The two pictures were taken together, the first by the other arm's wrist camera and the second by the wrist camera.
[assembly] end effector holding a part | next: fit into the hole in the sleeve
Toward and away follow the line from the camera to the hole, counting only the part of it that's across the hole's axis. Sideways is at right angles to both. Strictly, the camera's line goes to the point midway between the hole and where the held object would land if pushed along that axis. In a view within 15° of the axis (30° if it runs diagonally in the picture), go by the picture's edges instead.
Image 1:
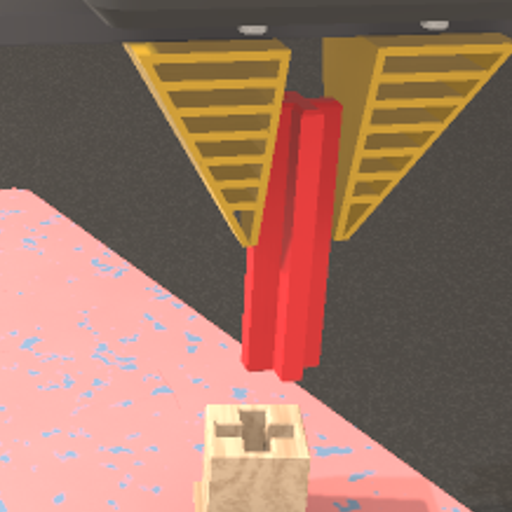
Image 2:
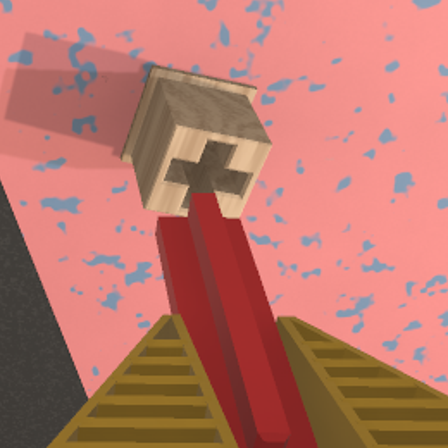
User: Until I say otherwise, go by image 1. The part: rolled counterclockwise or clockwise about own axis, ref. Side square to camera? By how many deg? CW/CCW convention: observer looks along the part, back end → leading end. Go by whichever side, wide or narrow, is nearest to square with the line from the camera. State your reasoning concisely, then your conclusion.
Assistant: Across its leading end, its midline runs from [247, 369] to [311, 364]
Square to the camera, that would run from [246, 364] to [313, 369]
So it's rolled about 19° counterclockwise
Final answer: Counterclockwise, 19°
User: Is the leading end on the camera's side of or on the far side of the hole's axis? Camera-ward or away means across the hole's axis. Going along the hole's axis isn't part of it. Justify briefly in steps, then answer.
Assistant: Image 1: leading end at [279, 366], hole at [256, 428]
Image 2: leading end at [196, 223], hole at [206, 178]
Let g be the gap along the axis, d the offset away from image 1's camera, and s the offset to the right in image 1
s ≈ 4.0 mm
In image 1 it looks 14.2 mm out along the axis: 0.84 g + 0.54 d = 14.2
In image 2 it looks -5.1 mm across the axis (right is positive): -0.7 d - 0.72 s = -5.1
Solving: g = 14.9 mm, d = 3.2 mm
Final answer: Far side
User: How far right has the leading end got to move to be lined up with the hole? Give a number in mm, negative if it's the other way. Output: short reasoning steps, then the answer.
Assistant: Leading end at [279, 366], hole at [256, 428]
Gap along the axis ≈ 14.8 mm
Pushed straight in, it lands at [275, 422]
Its miss has a component of 17.5 px right
Scale that way ≈ 4.43 px/mm
Offset = 17.5 / 4.43 = 4.0 mm
Final answer: -4.0
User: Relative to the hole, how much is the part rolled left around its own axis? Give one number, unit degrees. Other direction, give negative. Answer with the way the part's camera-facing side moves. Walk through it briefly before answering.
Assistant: Across its leading end, its midline runs from [247, 369] to [311, 364]
Matched to the hole, that would run from [246, 366] to [313, 367]
So it's rolled about 12° right
Final answer: -12
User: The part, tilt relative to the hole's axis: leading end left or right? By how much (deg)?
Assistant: 0°
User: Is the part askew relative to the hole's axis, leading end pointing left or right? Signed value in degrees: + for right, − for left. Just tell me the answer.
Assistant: 0
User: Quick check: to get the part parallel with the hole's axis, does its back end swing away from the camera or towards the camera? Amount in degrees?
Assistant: Towards, 3°
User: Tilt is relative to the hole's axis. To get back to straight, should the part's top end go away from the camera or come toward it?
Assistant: Toward
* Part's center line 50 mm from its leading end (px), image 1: [296, 147]
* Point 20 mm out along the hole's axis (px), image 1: [262, 351]
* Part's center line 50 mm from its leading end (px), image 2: [249, 420]
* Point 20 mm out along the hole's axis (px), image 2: [226, 231]
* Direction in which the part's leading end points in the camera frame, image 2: [0.00, -0.59, 0.80]
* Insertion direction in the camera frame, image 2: [-0.01, -0.55, 0.83]
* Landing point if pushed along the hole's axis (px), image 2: [183, 184]
